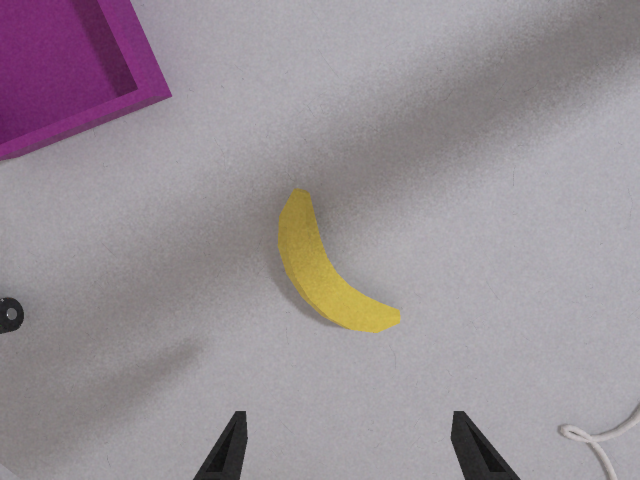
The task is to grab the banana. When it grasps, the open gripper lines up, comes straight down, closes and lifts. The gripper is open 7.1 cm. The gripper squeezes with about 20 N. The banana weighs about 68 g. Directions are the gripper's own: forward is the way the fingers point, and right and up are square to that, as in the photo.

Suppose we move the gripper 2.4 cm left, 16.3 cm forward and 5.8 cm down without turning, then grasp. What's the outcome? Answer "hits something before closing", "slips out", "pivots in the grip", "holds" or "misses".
hits something before closing

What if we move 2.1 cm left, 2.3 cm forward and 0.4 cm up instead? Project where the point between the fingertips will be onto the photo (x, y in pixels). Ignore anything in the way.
(292, 373)

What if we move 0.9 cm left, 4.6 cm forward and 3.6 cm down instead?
(323, 416)

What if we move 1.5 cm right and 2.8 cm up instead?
(397, 354)

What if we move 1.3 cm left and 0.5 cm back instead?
(312, 436)
